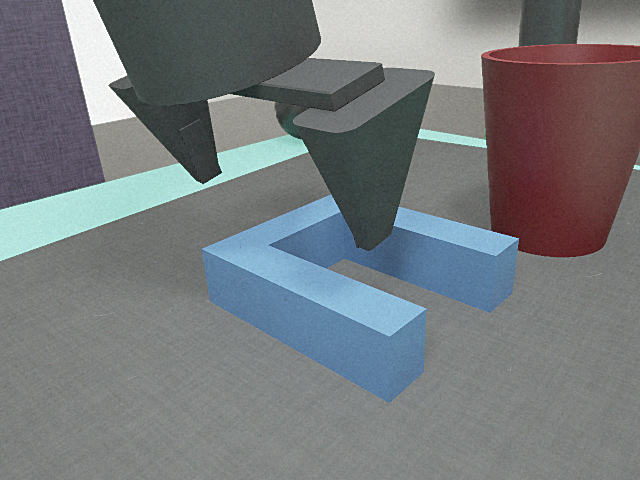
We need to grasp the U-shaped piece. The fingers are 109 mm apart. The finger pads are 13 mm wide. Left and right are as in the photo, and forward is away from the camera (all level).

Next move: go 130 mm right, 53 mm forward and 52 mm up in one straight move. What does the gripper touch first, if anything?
The cup
